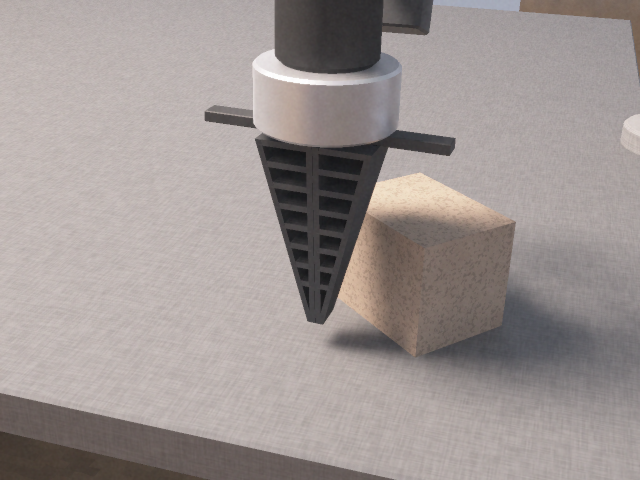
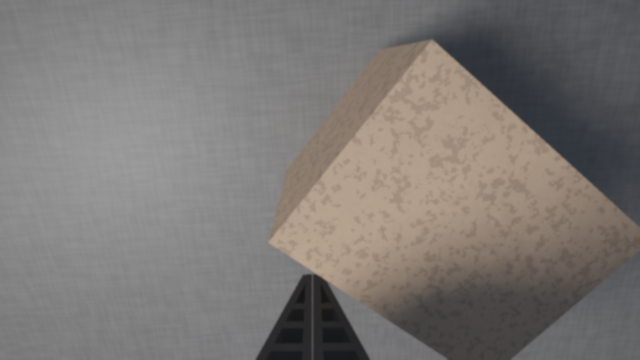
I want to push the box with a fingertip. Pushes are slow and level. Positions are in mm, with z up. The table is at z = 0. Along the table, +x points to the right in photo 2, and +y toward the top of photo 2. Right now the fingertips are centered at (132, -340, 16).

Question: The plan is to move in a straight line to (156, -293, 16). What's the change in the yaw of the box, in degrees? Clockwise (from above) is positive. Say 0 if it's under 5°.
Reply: 11

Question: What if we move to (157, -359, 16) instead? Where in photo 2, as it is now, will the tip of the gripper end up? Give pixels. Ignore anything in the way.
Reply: (364, 323)
